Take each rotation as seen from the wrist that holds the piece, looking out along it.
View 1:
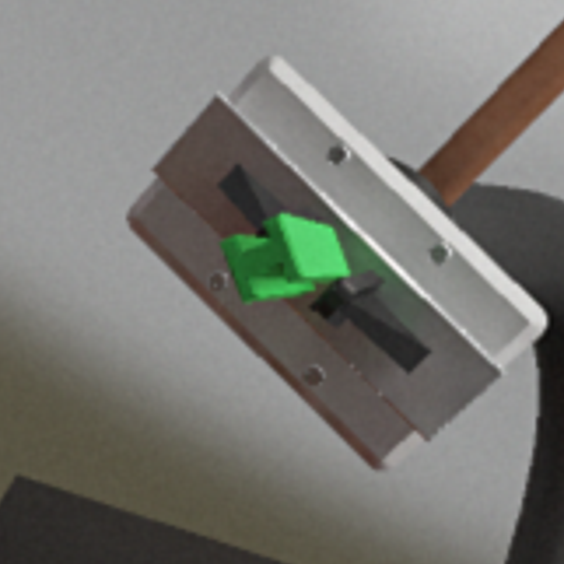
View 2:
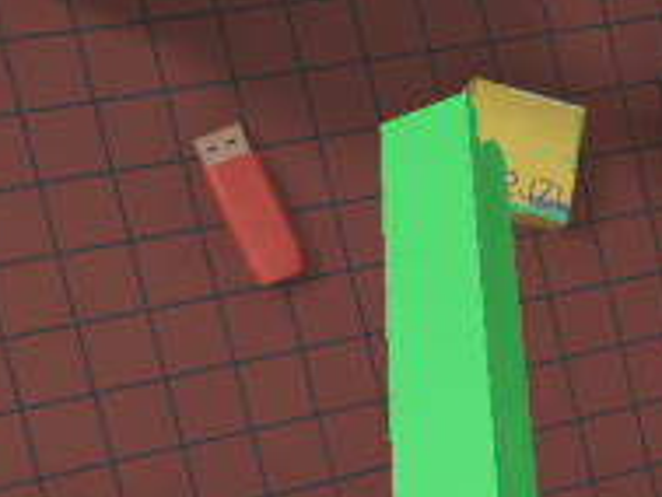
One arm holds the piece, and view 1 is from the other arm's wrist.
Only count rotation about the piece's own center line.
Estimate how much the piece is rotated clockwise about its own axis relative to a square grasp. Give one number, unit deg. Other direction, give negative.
-23.5
